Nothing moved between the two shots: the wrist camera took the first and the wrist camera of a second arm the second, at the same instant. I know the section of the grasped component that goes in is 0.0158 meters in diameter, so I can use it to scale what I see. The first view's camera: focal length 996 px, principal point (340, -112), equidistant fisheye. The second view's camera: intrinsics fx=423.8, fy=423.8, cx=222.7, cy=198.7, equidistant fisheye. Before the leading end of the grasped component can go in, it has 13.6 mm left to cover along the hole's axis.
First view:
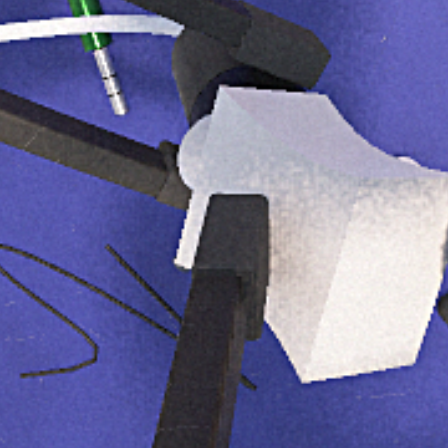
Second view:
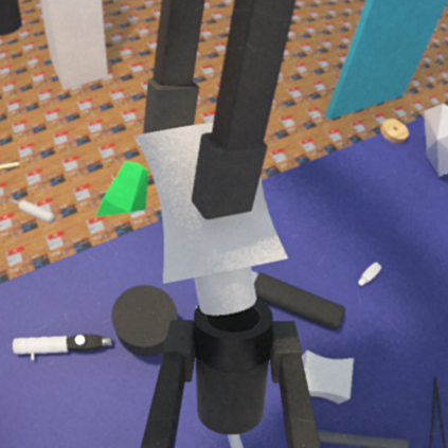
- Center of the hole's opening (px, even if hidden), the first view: (265, 150)
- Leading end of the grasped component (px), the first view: (215, 151)
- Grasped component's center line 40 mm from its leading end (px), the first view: (352, 252)
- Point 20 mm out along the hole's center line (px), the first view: (288, 202)
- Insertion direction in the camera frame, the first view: [-0.27, -0.23, 0.93]
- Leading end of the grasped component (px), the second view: (228, 305)
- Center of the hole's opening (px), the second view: (233, 315)
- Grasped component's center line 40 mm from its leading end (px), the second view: (202, 163)
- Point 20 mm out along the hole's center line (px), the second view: (234, 261)
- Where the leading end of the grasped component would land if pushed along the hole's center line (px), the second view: (227, 343)
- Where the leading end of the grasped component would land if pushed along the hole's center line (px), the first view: (203, 117)

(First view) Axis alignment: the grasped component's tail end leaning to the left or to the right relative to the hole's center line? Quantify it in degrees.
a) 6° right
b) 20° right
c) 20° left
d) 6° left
b

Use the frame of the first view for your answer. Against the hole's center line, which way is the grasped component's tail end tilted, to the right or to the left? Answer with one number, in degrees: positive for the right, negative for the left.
20

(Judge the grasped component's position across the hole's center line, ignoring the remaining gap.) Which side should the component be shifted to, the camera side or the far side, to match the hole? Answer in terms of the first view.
The far side, 11.6 mm.

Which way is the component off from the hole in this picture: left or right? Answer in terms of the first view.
left

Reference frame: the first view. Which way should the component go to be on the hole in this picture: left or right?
right

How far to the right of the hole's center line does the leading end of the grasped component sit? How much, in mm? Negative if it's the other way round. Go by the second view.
-1.5

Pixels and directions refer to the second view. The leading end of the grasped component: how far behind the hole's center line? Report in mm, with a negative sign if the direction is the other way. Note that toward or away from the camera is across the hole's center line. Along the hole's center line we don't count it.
-14.5

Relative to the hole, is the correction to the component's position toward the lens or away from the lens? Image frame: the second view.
Away from the lens
